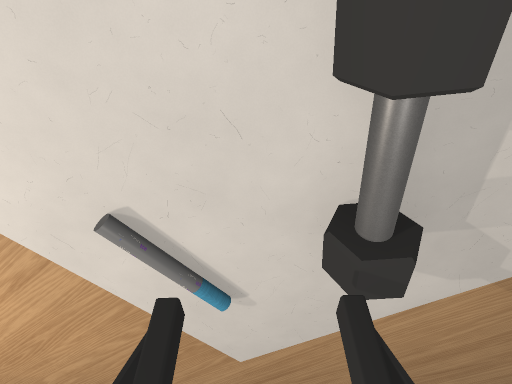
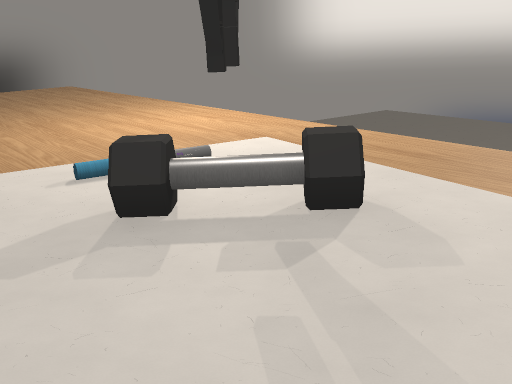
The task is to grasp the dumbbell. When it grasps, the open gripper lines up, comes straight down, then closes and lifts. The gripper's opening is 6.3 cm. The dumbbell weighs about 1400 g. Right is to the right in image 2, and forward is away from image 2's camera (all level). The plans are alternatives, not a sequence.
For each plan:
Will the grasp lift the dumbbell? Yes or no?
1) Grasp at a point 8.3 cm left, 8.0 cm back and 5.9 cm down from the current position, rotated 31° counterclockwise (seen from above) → No
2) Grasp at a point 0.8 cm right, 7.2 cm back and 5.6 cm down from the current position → No
